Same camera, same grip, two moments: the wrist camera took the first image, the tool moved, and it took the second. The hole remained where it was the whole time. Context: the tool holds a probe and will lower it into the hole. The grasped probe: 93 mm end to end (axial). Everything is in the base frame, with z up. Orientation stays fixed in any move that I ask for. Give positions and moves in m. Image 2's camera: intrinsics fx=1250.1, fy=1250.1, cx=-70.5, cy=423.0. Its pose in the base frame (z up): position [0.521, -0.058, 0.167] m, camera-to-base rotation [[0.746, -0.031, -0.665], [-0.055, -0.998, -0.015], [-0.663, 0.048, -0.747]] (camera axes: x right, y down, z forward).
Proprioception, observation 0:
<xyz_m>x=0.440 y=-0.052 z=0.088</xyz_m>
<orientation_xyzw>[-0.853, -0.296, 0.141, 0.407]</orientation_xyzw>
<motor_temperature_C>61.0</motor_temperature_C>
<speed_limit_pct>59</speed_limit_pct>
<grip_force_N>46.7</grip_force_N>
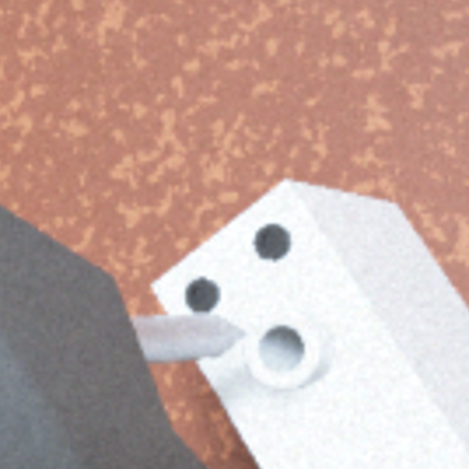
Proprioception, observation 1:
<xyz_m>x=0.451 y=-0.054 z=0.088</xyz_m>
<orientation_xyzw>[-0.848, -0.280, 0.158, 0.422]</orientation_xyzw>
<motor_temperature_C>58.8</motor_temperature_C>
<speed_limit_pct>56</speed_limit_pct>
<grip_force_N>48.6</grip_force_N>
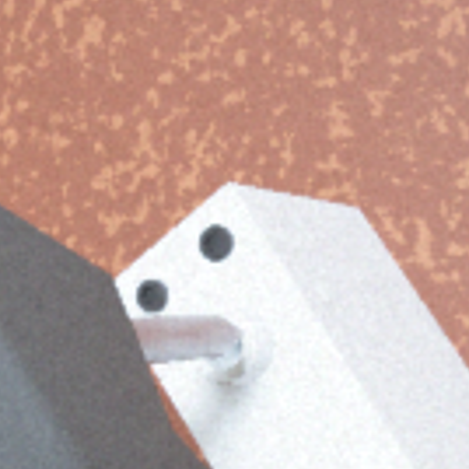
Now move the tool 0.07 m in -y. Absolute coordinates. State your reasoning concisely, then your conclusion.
Now at x=0.451 y=-0.054 z=0.088
Move by x=0.000 y=-0.070 z=0.000
x: 0.451 + 0.000 = 0.451
y: -0.054 - 0.070 = -0.124
z: 0.088 + 0.000 = 0.088
So: x=0.451 y=-0.124 z=0.088
